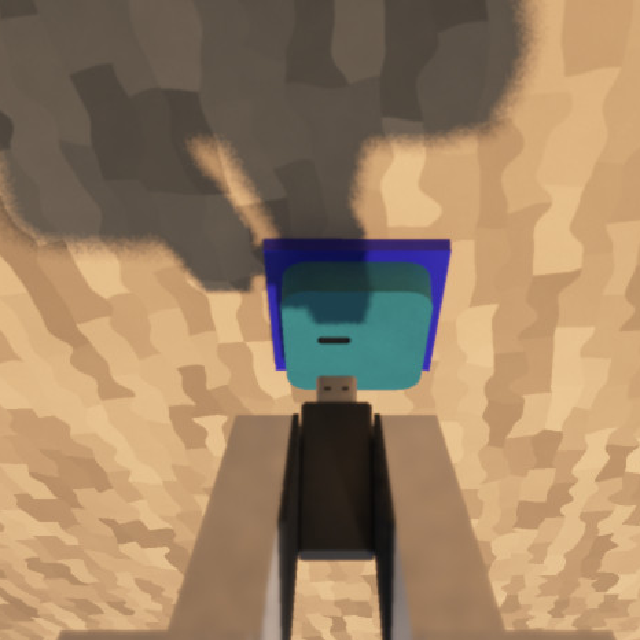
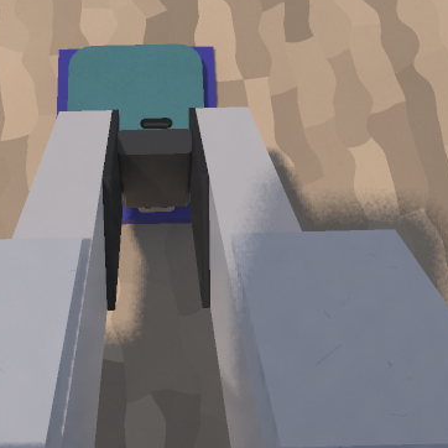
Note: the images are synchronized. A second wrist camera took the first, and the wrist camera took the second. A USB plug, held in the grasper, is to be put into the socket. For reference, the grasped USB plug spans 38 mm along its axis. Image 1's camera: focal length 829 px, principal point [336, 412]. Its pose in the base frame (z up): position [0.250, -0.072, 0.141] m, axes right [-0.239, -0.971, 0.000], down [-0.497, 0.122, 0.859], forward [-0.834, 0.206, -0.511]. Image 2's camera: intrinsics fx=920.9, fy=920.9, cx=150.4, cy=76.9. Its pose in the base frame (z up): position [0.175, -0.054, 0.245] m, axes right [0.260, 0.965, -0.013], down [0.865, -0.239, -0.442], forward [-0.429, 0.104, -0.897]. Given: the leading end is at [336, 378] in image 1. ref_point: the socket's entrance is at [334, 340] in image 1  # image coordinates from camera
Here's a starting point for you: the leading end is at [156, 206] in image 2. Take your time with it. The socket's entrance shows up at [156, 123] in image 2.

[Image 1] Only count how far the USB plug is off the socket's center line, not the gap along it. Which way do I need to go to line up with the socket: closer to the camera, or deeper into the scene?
Deeper into the scene.
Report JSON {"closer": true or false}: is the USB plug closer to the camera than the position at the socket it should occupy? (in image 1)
{"closer": true}
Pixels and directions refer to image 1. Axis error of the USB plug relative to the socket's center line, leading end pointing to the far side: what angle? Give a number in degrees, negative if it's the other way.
0
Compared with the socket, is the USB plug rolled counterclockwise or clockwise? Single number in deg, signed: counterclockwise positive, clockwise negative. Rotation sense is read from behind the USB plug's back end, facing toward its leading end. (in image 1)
0
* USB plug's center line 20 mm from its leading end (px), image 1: [336, 465]
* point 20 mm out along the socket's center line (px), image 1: [333, 405]
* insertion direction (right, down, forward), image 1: [0.00, -0.86, 0.51]
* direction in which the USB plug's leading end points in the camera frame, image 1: [0.00, -0.86, 0.51]
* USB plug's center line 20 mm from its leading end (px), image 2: [155, 175]
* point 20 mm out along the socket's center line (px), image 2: [155, 92]
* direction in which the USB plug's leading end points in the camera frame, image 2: [0.01, 0.44, 0.90]
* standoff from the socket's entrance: 34.9 mm
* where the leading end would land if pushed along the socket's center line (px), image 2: [157, 249]
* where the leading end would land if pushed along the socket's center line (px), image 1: [336, 249]
